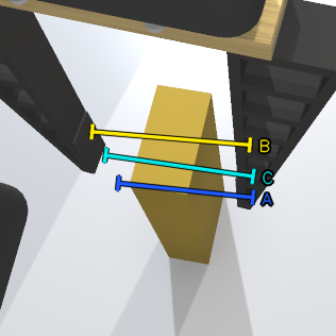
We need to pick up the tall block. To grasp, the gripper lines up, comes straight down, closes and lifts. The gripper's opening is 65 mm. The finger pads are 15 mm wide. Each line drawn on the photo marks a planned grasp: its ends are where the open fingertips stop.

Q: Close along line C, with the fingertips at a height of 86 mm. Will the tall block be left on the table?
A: No
